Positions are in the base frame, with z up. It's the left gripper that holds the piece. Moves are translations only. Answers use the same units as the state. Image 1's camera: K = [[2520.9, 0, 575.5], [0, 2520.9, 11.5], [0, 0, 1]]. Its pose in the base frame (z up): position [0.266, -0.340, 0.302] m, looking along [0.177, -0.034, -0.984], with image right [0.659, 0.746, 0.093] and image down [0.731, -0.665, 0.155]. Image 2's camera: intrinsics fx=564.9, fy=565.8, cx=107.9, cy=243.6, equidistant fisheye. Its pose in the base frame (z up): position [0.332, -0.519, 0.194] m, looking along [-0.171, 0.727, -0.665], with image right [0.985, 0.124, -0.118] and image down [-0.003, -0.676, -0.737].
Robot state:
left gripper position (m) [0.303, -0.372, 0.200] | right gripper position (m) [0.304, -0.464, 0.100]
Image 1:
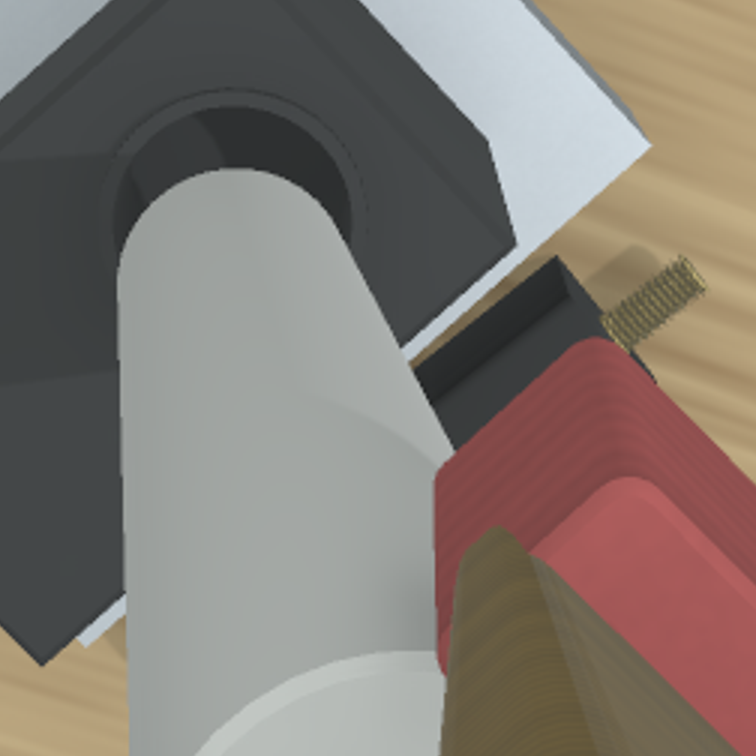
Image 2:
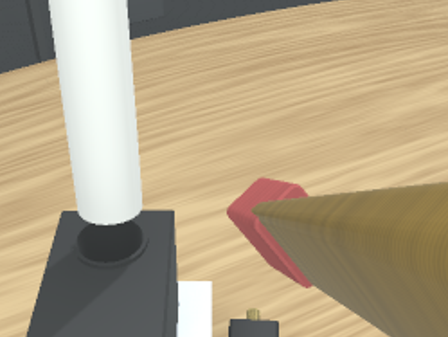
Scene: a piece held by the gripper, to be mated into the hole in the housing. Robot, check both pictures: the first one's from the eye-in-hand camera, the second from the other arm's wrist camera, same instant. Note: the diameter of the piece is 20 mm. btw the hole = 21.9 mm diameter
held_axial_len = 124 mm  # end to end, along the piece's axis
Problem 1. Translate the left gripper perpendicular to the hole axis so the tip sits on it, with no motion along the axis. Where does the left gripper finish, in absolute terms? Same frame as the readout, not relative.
[0.301, -0.371, 0.200]

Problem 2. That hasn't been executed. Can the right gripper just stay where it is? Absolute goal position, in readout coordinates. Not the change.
[0.304, -0.464, 0.100]
